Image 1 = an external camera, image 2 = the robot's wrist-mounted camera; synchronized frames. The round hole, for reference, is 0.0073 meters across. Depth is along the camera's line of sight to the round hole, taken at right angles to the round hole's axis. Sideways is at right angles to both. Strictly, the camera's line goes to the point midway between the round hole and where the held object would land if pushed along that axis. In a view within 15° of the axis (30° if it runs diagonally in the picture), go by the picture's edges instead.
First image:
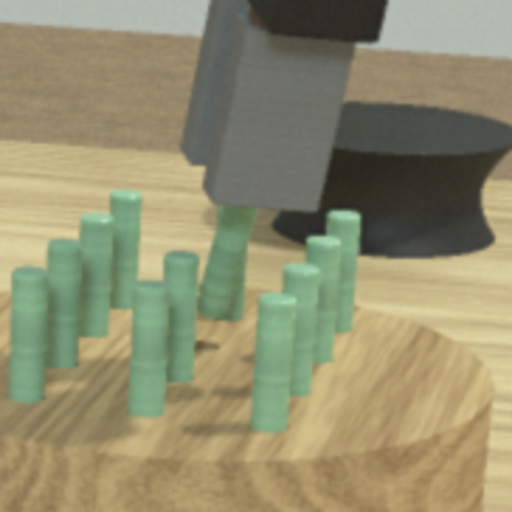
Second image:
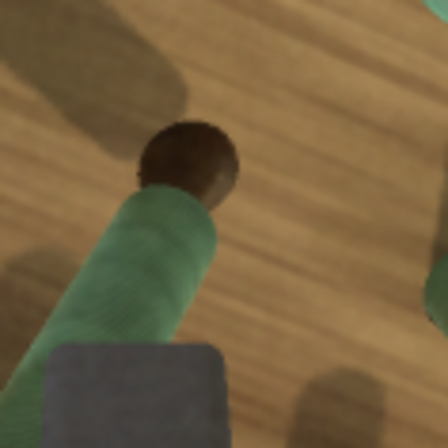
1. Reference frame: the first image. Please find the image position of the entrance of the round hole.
[202, 345]
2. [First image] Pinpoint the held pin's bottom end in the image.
[211, 308]
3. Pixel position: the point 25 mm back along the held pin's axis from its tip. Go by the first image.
[237, 216]
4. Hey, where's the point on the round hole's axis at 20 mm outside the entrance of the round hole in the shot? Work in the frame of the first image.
[207, 253]
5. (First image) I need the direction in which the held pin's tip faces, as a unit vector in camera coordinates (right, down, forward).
[-0.18, 0.70, 0.69]
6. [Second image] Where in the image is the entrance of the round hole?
[188, 169]
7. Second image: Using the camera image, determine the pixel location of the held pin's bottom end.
[167, 232]
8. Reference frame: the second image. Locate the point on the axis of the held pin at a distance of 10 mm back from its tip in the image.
[125, 304]
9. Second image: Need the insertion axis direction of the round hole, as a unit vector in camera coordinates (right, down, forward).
[-0.20, -0.27, 0.94]
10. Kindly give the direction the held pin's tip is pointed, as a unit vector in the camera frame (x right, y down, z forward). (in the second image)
[0.26, -0.31, 0.91]
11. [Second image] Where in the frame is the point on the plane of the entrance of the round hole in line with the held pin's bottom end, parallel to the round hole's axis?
[139, 179]
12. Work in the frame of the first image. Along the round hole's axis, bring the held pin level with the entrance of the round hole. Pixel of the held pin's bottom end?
[208, 350]
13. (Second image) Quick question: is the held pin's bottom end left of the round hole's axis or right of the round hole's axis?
Left
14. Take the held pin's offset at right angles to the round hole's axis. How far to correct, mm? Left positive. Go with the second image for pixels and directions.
-3 mm
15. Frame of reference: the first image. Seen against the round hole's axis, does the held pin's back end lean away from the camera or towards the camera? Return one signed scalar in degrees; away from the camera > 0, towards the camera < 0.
-26
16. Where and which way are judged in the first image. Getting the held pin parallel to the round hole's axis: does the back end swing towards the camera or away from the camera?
Away
